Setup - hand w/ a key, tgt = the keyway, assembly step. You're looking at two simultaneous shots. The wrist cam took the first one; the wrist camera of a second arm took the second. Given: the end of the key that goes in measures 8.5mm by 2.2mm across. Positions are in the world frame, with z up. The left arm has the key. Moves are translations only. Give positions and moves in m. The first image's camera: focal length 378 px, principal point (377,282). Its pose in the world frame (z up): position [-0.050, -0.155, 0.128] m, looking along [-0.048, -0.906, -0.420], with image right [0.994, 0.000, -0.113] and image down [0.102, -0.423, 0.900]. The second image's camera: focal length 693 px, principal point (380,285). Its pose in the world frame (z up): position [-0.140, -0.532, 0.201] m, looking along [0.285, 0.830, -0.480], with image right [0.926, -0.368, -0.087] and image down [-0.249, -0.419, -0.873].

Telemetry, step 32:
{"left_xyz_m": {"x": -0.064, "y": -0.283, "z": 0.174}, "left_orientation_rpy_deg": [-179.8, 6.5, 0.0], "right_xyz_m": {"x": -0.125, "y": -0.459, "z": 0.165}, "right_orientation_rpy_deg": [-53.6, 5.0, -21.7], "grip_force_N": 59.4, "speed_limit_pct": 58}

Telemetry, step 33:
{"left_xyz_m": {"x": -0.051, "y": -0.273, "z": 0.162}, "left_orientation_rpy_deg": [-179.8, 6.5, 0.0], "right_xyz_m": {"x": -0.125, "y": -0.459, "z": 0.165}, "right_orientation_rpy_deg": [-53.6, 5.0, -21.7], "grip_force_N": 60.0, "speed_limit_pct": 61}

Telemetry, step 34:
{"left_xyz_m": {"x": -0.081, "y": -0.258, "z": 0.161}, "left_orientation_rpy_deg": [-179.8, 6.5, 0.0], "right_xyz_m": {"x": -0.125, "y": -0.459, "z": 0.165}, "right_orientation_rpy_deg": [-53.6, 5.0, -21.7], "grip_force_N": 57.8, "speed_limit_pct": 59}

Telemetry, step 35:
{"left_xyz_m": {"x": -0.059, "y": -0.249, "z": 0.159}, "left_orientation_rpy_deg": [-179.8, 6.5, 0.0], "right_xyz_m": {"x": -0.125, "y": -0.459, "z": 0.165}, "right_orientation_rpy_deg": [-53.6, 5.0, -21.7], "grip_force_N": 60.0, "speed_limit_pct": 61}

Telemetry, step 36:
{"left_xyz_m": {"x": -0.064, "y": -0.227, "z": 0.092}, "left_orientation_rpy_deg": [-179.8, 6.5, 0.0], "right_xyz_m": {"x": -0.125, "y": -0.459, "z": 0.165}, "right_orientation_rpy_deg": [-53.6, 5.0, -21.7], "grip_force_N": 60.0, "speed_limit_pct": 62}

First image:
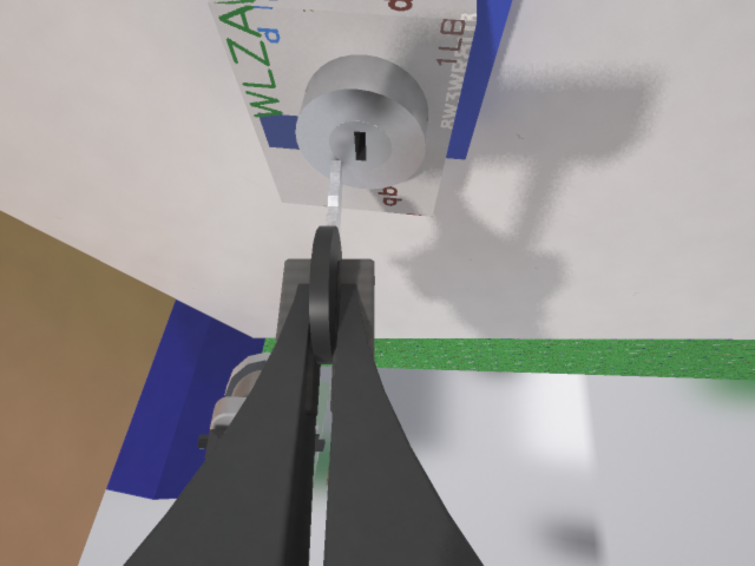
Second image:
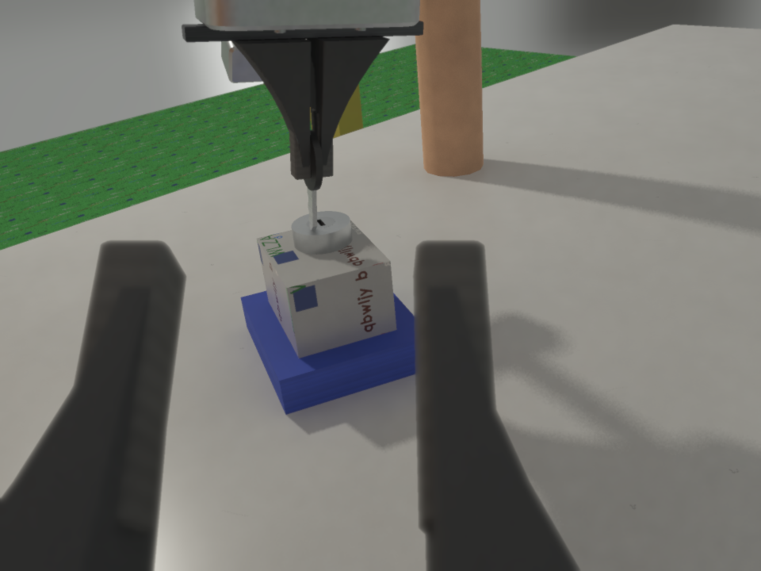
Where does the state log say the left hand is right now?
{"x": -0.064, "y": -0.227, "z": 0.092}
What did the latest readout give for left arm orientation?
[-179.8, 6.5, 0.0]
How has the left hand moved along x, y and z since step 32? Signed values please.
{"x": 0.000, "y": 0.056, "z": -0.082}
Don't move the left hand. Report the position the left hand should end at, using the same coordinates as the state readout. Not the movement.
{"x": -0.064, "y": -0.227, "z": 0.092}
